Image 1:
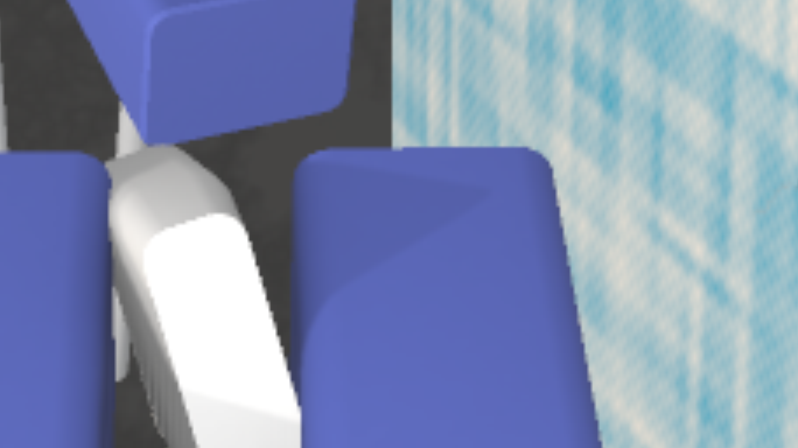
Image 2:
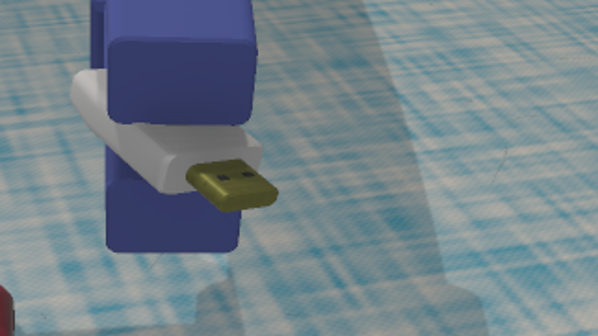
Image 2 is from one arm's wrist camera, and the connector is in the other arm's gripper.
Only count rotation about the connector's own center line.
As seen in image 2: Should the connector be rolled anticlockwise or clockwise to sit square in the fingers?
anticlockwise

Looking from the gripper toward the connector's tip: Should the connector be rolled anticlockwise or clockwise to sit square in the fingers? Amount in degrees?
clockwise, 17 deg

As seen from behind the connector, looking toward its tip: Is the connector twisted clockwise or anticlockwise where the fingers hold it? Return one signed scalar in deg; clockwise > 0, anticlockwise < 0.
-17

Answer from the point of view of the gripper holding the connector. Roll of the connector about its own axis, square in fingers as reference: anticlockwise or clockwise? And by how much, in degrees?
anticlockwise, 17 deg

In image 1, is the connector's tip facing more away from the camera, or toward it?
away
